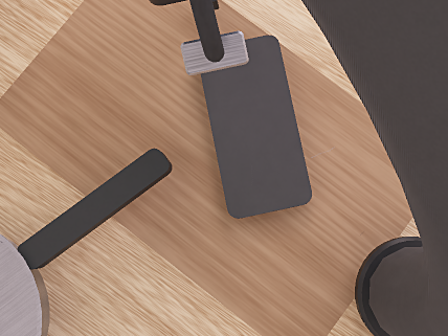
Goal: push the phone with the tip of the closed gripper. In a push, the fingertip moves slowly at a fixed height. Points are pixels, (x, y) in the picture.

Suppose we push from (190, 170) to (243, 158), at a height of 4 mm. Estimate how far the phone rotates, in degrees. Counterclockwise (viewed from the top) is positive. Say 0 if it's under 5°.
17
